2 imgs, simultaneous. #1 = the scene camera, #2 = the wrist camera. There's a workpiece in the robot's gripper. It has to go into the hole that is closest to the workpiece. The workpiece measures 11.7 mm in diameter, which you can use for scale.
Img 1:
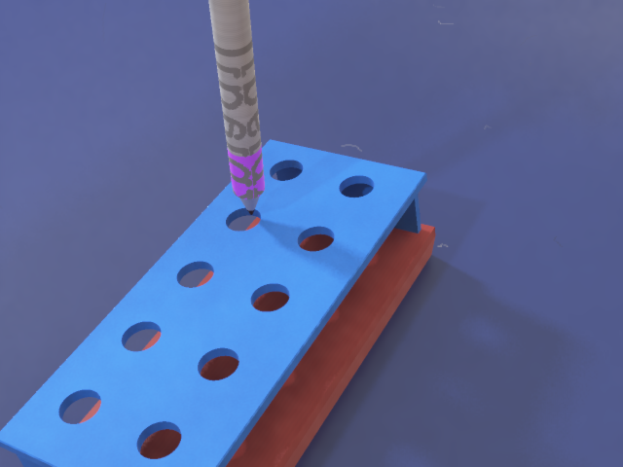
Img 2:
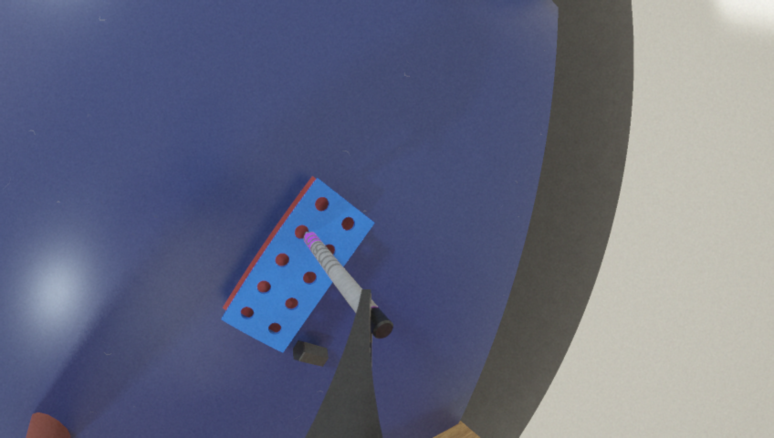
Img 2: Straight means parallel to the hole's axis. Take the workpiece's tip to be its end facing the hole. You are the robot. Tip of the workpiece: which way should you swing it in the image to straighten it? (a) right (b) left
a

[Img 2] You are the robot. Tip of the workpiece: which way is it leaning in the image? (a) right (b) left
b

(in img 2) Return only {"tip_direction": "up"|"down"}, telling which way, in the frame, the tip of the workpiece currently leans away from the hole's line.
{"tip_direction": "up"}

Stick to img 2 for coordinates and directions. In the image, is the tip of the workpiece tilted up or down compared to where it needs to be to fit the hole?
up

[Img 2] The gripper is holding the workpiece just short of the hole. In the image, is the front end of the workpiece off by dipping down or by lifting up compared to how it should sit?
up

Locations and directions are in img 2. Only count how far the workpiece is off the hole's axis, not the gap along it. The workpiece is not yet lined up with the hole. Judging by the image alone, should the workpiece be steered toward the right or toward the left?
Toward the left

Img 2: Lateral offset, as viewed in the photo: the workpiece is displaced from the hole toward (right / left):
Right

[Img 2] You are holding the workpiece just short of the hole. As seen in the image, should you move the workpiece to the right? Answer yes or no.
No
